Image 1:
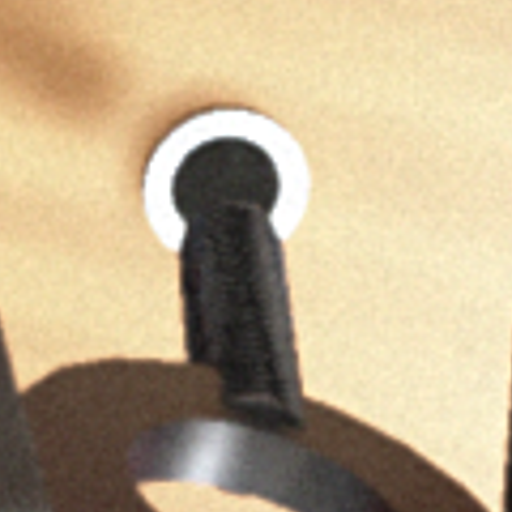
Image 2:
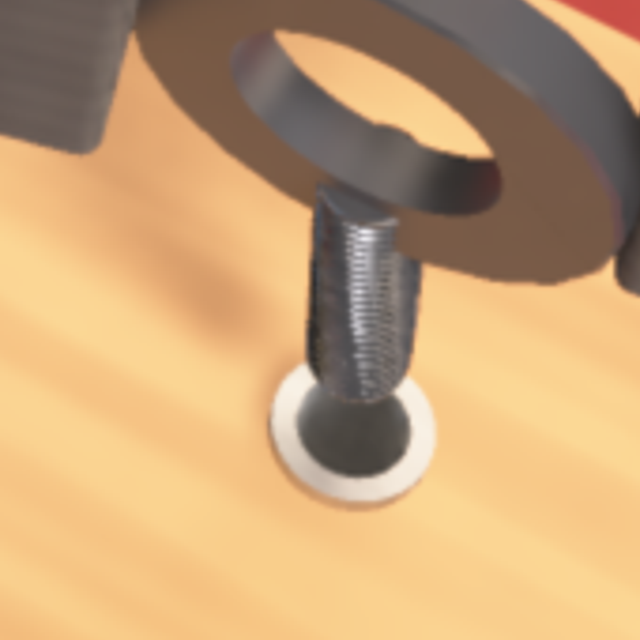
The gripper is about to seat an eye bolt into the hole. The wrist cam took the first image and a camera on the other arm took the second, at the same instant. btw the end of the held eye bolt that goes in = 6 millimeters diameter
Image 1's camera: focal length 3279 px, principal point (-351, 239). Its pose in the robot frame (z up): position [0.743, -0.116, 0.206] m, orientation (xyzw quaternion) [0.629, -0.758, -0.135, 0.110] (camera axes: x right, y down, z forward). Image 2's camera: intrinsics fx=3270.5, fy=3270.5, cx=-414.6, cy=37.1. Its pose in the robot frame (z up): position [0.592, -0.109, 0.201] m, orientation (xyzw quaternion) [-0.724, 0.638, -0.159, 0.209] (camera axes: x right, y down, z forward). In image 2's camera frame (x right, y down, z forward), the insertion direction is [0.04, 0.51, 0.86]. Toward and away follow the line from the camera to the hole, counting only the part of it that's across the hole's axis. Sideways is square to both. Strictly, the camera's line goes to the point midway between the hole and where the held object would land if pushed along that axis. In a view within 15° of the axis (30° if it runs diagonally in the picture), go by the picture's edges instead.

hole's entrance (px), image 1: (226, 188)
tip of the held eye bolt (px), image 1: (230, 245)
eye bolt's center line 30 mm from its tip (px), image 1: (255, 504)
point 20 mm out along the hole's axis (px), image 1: (286, 311)
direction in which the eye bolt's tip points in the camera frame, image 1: [0.12, -0.42, 0.90]
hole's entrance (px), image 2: (353, 425)
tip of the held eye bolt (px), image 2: (358, 356)
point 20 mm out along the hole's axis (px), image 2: (415, 275)
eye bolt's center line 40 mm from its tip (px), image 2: (387, 25)
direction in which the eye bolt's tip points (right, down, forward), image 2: [0.17, 0.46, 0.87]
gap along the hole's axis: 9 mm
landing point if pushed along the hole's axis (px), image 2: (331, 422)
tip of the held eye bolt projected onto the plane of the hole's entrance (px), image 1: (204, 191)
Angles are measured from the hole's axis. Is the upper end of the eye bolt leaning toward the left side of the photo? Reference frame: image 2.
Yes
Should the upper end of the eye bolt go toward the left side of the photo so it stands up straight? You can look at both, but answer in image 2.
No
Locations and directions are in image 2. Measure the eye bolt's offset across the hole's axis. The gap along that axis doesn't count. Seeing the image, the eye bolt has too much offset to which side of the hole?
The left
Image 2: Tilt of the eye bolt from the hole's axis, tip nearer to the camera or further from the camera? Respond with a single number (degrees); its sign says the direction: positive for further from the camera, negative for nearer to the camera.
+6
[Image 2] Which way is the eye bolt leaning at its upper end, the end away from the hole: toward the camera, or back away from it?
Toward the camera
